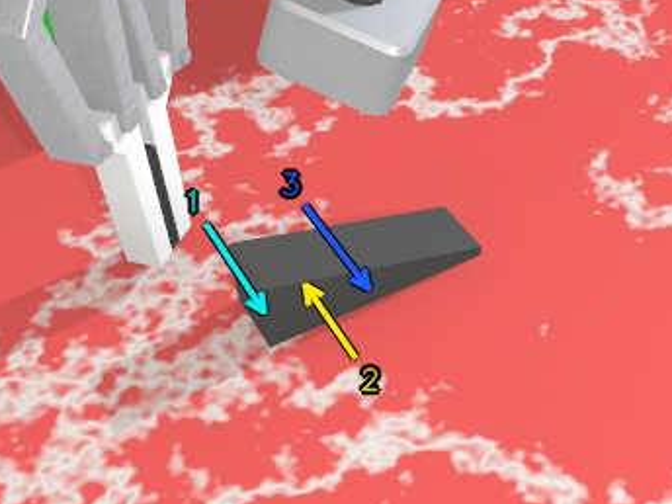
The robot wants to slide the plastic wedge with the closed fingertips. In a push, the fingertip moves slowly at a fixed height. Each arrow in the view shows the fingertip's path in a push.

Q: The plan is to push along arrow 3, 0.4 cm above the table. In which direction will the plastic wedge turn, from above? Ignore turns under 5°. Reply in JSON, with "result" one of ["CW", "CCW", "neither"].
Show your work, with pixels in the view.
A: The push goes from (305, 206) to (367, 287).
In the view, it goes mostly down.
The center of mass is at (332, 269). Projected to the push's height, it's at (333, 278).
The push's line passes right of the center of mass.
Pushing down, right of the center of mass, turns it clockwise.
Answer: {"result": "CW"}
